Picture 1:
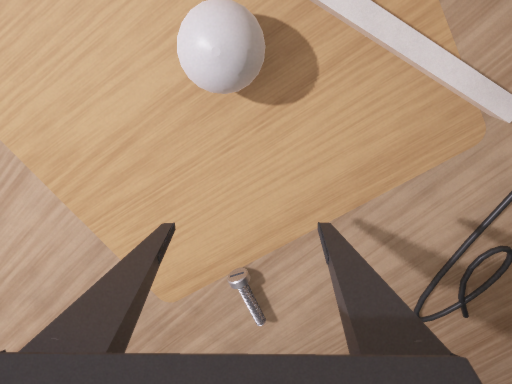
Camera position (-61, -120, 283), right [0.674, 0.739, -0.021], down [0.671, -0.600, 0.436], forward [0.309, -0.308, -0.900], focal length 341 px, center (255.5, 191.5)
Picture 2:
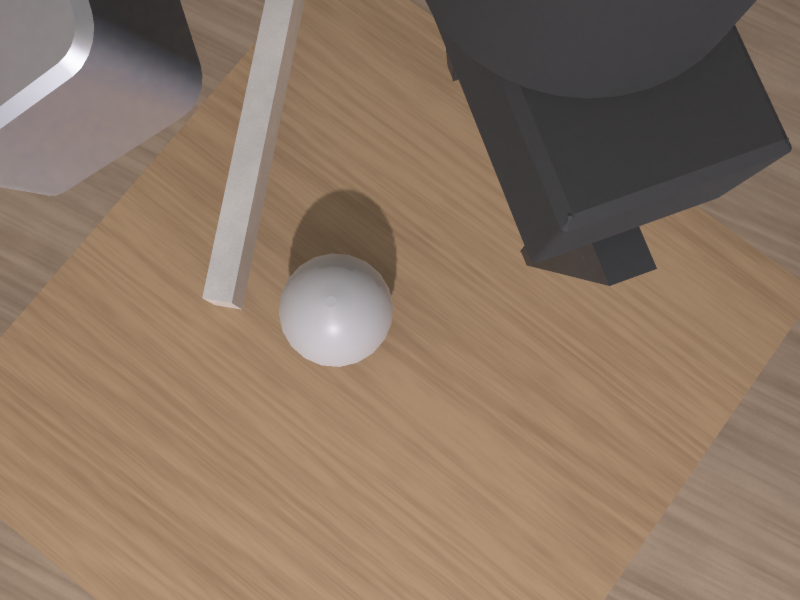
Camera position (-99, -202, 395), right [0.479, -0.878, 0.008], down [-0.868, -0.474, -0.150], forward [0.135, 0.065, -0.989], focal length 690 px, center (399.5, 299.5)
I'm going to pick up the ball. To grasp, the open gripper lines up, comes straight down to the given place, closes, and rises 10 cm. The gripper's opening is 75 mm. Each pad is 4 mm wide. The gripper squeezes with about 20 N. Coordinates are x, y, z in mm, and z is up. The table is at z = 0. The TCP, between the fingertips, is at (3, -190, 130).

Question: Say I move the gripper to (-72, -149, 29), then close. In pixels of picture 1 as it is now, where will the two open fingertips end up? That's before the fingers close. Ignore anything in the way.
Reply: (167, 46) and (276, 44)

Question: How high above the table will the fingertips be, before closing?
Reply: 29 mm

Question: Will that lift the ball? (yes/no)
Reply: yes

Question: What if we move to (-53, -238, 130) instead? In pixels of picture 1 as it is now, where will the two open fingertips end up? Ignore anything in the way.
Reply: (33, 209) and (176, 209)

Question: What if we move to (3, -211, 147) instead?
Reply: (138, 268) and (288, 268)

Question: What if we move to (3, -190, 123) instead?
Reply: (178, 219) and (315, 218)

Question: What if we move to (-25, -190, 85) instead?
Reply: (159, 159) and (279, 158)

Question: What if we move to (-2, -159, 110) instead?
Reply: (213, 169) and (350, 168)

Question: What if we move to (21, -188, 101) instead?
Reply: (208, 218) and (330, 218)

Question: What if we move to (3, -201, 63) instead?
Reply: (186, 186) and (291, 185)

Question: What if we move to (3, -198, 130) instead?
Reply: (164, 235) and (304, 234)
